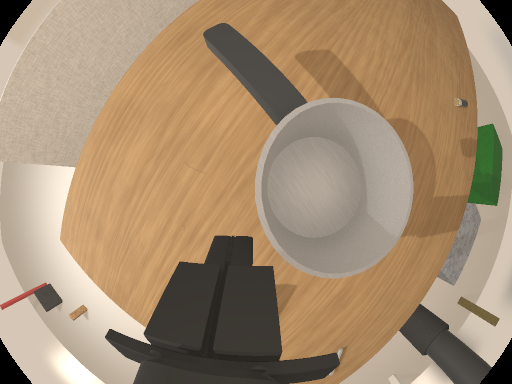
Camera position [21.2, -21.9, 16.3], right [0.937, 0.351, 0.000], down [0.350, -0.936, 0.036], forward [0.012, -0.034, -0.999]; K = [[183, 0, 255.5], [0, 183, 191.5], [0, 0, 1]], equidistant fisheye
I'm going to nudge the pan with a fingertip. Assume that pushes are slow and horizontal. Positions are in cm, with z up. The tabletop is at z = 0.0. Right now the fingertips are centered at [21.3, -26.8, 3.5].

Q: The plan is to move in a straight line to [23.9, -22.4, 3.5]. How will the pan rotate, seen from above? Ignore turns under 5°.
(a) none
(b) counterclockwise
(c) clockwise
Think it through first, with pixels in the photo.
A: The push goes from [234, 248] to [289, 205].
In the photo, it goes mostly right.
The center of mass is at [323, 181].
The push's line passes through the center of mass.
Pushing right, through the center of mass, slides it with almost no turn.
Answer: a
